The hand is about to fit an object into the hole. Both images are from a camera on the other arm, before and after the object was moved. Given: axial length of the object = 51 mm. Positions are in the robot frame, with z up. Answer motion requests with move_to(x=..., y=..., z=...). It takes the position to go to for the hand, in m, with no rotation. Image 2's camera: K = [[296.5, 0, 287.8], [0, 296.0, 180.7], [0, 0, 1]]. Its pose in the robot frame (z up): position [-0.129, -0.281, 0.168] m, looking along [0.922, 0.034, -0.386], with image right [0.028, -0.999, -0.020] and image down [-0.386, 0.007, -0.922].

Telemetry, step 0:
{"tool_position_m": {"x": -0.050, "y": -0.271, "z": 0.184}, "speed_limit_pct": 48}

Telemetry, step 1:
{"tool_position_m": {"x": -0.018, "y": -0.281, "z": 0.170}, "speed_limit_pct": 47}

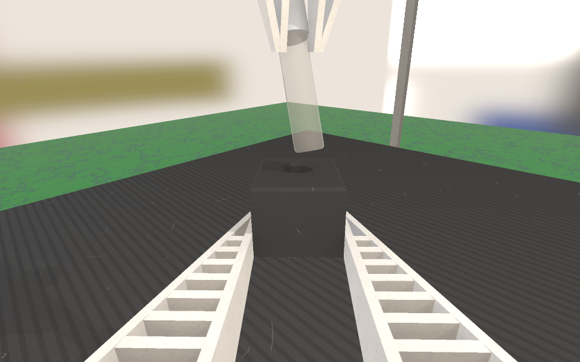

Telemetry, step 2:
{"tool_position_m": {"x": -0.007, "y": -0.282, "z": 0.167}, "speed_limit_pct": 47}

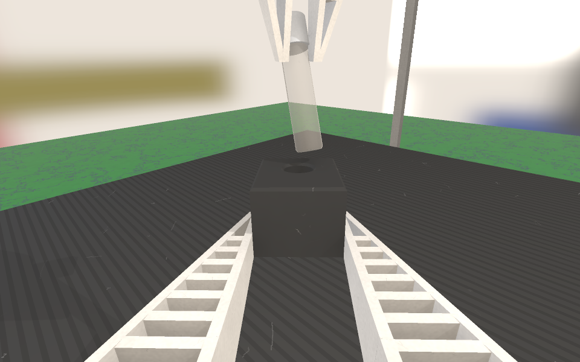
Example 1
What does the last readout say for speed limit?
47%
